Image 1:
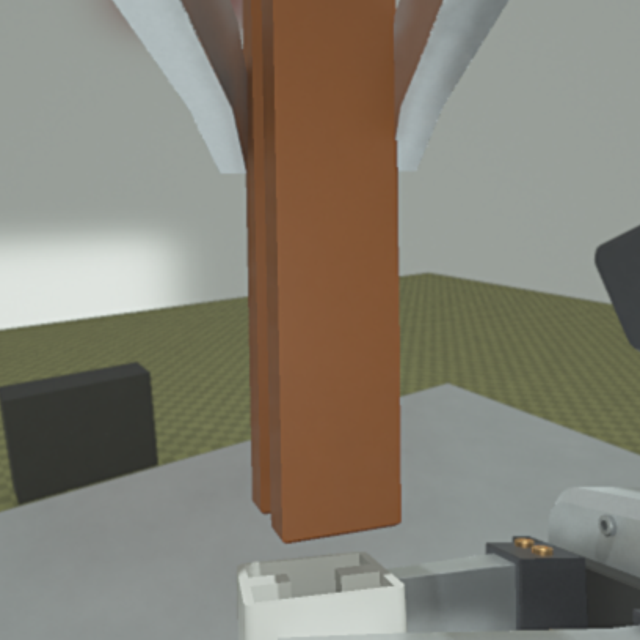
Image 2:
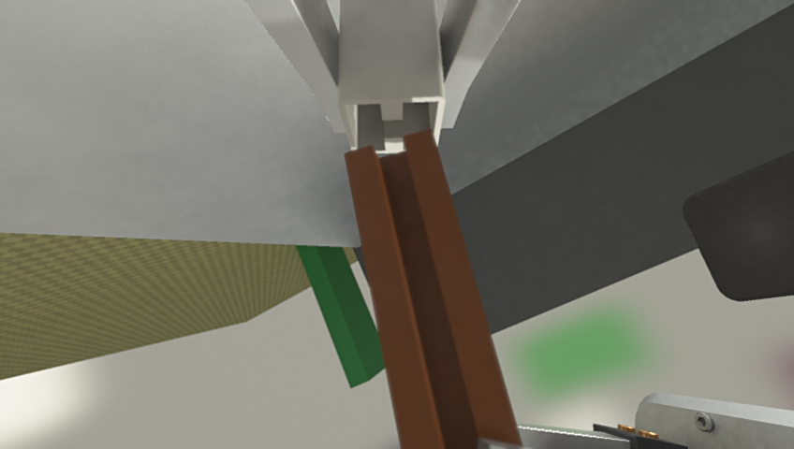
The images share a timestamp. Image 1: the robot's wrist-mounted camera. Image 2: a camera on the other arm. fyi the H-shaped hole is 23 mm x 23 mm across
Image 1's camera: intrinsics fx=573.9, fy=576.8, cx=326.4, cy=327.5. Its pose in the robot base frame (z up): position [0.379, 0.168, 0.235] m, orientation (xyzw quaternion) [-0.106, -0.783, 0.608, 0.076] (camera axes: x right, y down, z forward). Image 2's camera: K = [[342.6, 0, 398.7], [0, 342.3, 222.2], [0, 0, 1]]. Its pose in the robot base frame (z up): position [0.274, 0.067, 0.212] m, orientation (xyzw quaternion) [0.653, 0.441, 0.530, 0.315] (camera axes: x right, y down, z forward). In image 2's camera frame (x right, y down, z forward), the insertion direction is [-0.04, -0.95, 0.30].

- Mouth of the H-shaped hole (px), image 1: (313, 574)
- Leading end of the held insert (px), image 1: (322, 515)
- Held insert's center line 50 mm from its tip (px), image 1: (318, 238)
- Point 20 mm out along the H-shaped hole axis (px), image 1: (308, 460)
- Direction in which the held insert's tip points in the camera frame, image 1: [0.01, 1.00, 0.04]
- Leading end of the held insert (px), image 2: (394, 158)
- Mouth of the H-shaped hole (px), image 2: (393, 129)
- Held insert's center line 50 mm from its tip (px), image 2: (443, 359)
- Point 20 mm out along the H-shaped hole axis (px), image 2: (395, 197)
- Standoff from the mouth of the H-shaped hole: 10 mm
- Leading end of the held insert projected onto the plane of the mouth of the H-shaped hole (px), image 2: (393, 125)
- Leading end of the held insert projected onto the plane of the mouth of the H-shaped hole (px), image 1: (325, 573)
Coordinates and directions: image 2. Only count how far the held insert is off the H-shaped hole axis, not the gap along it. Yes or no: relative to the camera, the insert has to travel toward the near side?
No
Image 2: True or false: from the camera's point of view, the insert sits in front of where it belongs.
True
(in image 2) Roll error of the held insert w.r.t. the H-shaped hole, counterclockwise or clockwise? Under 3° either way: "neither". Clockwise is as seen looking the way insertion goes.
Counterclockwise
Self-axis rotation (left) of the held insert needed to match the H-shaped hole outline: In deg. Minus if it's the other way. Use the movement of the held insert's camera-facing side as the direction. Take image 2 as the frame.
-9
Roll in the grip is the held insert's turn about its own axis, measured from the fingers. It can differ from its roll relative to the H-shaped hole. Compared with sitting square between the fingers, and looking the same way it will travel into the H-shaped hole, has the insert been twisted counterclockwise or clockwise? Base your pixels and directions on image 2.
counterclockwise
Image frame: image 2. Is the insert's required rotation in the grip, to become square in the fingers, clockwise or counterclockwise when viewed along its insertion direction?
Clockwise
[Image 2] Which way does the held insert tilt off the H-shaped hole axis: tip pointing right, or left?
Left
